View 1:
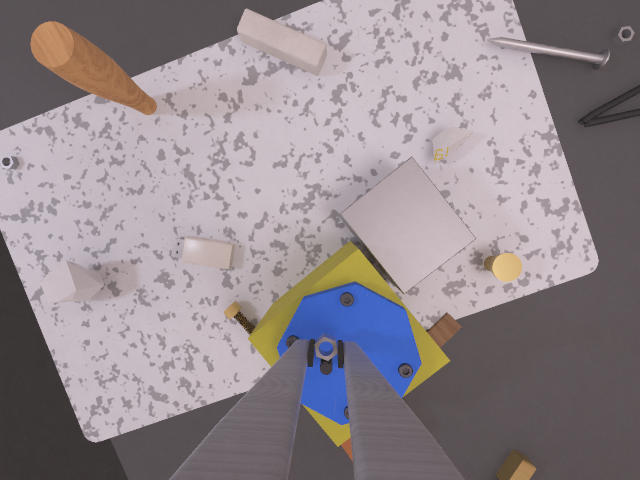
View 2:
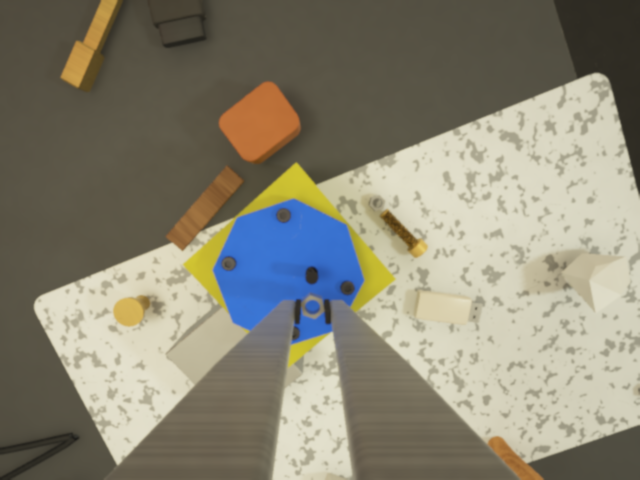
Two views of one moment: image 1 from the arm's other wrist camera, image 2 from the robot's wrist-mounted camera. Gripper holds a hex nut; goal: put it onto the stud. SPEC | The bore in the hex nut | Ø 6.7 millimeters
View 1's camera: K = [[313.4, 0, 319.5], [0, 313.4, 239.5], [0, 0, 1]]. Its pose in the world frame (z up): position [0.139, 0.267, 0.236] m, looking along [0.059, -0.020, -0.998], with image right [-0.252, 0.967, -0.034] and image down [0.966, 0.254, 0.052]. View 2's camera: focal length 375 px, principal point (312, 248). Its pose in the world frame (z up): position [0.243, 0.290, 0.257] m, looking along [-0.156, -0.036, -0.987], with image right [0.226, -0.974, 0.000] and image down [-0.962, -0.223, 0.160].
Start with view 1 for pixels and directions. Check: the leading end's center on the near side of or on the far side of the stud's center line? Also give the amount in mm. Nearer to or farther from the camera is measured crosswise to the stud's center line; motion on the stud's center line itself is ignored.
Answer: near side, 11.7 mm

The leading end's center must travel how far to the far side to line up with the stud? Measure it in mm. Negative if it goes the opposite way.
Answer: 11.7
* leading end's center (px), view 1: (326, 344)
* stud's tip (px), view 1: (326, 369)
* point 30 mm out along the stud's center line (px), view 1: (325, 407)
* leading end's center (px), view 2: (312, 303)
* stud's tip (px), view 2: (311, 278)
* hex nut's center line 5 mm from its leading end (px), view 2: (312, 307)
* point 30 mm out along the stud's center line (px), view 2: (311, 297)
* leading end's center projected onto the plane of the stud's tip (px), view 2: (312, 303)
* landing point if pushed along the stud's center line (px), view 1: (326, 344)

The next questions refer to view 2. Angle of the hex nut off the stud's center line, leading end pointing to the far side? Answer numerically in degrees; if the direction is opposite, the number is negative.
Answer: 0.0
